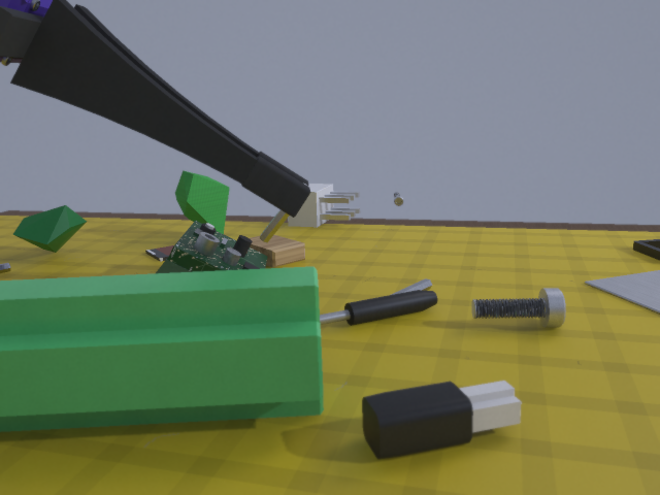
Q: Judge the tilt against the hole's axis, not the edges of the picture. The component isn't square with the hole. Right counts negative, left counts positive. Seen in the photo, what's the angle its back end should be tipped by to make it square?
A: 8.6°
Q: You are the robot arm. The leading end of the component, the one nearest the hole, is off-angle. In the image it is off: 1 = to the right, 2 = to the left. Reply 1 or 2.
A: 2
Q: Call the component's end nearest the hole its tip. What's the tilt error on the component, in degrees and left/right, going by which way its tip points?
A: 8.6° left
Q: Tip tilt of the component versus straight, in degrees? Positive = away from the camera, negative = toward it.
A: +17.0°
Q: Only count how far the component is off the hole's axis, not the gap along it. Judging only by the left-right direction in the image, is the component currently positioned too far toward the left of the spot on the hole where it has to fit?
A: No
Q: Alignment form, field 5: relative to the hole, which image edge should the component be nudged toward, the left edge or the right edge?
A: Left edge
